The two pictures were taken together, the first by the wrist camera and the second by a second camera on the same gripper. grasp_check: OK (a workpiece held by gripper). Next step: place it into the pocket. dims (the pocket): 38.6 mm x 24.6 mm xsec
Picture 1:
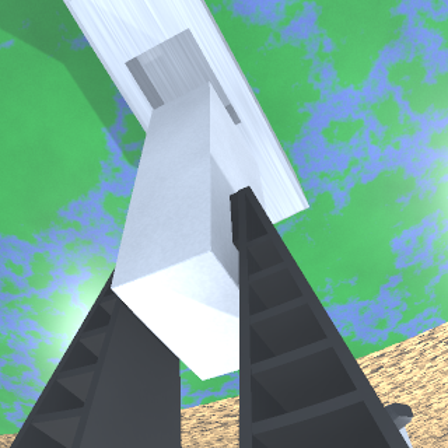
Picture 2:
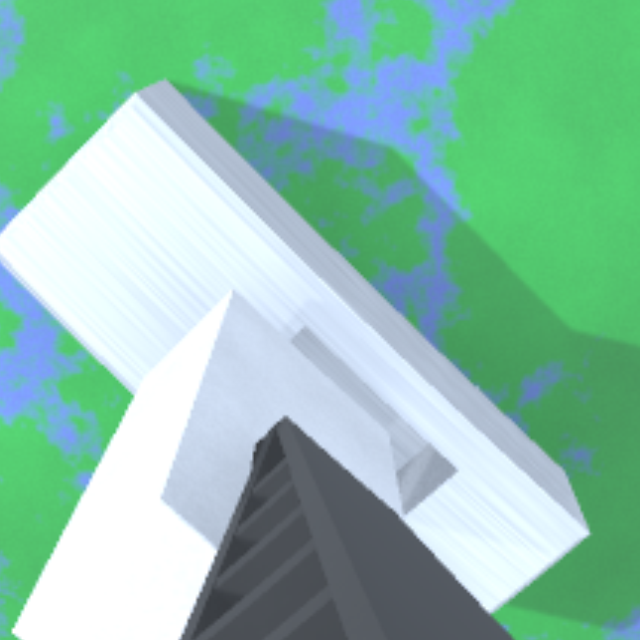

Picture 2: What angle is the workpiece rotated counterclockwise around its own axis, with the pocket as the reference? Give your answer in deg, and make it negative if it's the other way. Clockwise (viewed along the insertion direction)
1
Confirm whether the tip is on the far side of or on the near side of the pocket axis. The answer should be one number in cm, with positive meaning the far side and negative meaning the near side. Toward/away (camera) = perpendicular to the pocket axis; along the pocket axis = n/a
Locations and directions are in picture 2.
-0.93
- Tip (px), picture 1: (206, 138)
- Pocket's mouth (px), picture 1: (184, 93)
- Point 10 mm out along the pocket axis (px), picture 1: (184, 104)
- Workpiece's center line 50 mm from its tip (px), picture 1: (206, 232)
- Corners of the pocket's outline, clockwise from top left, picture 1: (124, 62), (188, 27), (241, 122), (180, 152)
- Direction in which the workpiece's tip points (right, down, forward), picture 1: [0.00, -0.42, 0.91]
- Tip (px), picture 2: (266, 405)
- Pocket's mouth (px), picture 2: (333, 445)
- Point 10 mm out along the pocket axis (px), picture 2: (331, 470)
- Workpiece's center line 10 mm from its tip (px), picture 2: (263, 427)
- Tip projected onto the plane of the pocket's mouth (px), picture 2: (270, 388)
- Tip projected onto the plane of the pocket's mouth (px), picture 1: (205, 128)
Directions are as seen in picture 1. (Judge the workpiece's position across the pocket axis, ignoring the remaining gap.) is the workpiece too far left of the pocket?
no
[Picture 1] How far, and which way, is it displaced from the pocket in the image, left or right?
6.4 mm right
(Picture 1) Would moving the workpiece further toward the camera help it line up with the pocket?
Yes
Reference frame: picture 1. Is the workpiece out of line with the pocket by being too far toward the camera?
No
